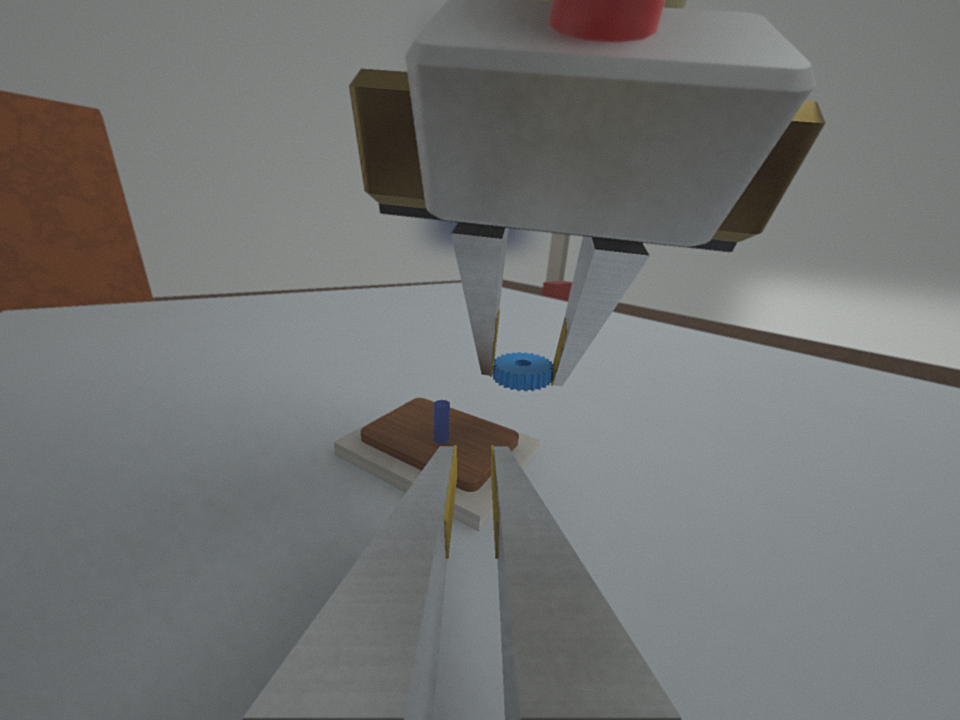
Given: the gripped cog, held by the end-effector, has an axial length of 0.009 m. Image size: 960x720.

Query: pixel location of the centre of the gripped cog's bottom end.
[522, 377]
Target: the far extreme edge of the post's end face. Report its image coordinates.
[443, 399]
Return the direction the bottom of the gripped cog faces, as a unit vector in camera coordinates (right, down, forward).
[-0.01, 0.92, 0.38]
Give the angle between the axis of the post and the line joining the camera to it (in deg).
62
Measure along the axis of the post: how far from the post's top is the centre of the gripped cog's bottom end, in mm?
15.5 mm
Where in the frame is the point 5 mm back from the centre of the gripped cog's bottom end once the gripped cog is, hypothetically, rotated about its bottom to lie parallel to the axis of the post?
[523, 369]
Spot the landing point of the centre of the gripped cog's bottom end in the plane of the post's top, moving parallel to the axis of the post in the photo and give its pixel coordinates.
[519, 403]
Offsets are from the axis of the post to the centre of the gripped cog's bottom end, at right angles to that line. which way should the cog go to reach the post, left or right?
left
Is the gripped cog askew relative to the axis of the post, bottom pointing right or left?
Right
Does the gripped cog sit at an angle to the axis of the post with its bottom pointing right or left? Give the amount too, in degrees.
3 degrees right
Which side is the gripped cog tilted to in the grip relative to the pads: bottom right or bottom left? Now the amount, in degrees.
5 degrees right
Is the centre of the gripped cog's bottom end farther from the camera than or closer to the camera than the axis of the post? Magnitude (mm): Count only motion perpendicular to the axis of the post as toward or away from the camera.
6.5 mm farther
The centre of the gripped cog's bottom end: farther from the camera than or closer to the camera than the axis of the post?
Farther
